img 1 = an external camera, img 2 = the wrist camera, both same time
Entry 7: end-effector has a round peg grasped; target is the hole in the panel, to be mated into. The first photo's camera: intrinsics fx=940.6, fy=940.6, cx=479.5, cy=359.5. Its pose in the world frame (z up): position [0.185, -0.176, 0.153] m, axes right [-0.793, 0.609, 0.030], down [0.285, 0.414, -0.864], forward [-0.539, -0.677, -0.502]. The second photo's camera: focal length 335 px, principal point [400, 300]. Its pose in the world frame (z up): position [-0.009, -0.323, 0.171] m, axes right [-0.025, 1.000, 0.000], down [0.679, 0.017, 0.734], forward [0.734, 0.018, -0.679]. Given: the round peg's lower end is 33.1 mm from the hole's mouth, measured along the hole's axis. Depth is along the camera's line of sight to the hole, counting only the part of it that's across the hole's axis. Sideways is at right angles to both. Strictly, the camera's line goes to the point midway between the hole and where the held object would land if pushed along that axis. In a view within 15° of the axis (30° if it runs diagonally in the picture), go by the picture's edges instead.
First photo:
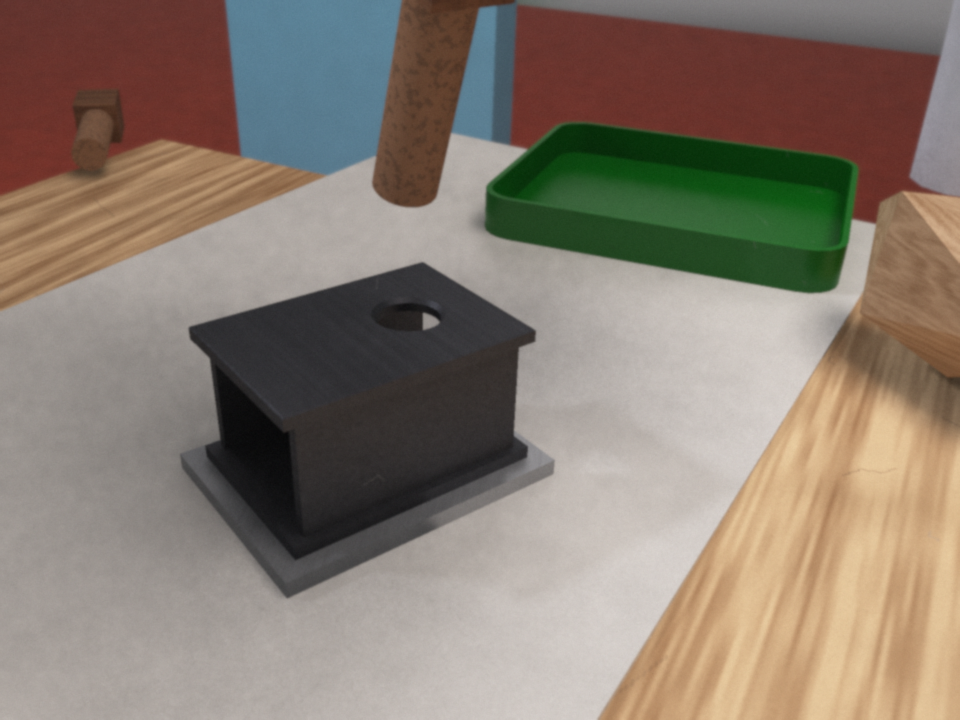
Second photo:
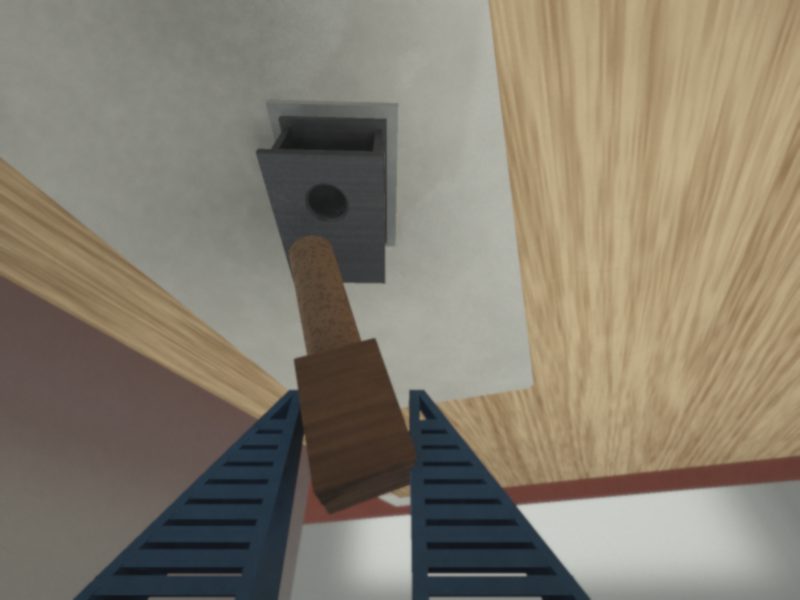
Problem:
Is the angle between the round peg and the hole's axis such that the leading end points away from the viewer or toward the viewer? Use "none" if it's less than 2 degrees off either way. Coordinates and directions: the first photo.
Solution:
away
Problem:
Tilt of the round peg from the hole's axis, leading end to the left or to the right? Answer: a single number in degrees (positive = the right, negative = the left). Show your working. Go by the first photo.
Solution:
Leading end at [404, 186]
30 mm back along its center line: [427, 72]
If it were straight, that would be at [403, 55]
The difference has a component of 23.1 px to the right
At about 4.65 px/mm, that's 23.1 / 4.65 = 5.0 mm
Its back end leans asin(5.0 / 30) = 10° that way, so its leading end points to the left
Answer: -10
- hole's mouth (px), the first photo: [408, 313]
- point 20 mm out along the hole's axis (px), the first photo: [407, 239]
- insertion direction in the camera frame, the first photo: [-0.03, 0.86, 0.50]
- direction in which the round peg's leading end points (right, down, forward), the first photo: [-0.21, 0.68, 0.70]
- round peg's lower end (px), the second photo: [311, 253]
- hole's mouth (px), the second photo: [327, 203]
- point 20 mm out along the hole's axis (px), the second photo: [319, 231]
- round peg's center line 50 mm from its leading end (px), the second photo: [340, 369]
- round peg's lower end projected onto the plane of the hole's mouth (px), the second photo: [325, 204]
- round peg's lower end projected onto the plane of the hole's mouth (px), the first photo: [406, 312]
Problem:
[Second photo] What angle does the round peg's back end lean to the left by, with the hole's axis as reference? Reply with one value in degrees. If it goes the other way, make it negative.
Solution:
-18
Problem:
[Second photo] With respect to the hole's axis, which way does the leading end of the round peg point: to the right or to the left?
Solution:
left
